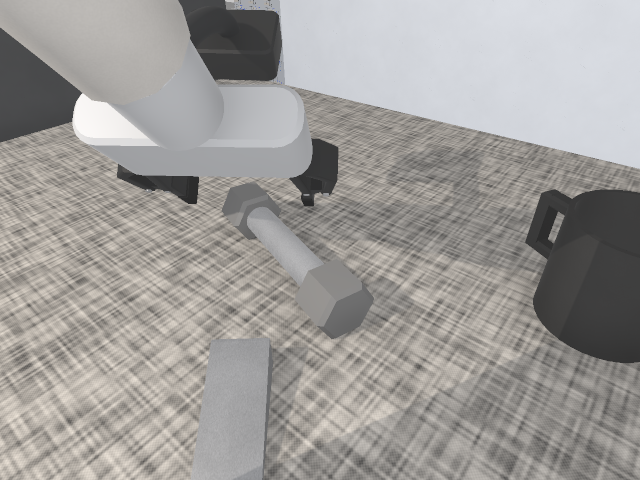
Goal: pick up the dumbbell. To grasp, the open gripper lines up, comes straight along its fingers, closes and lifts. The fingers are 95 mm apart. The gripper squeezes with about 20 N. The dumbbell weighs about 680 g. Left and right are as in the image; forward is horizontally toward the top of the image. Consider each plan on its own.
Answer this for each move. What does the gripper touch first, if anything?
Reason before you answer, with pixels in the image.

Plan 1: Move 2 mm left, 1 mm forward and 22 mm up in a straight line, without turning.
Path of the gripper's tip: (250, 191) to (246, 168)
Height above the table: 36 mm to 58 mm
Nothing is in the way.
Answer: Nothing

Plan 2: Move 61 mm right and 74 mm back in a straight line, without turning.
Path of the gripper's tip: (250, 191) to (319, 239)
Height above the table: 36 mm to 36 mm
Nothing is in the way.
Answer: Nothing
